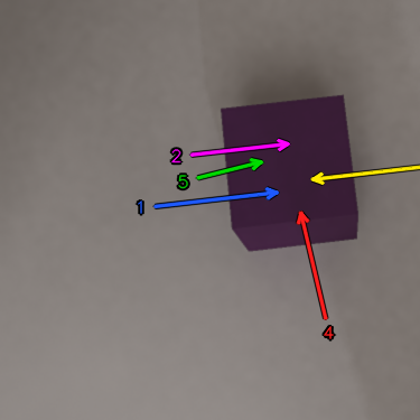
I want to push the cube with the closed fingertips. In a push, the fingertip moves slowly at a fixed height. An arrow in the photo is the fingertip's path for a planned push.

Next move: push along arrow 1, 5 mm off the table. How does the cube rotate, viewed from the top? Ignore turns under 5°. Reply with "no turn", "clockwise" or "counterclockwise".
no turn
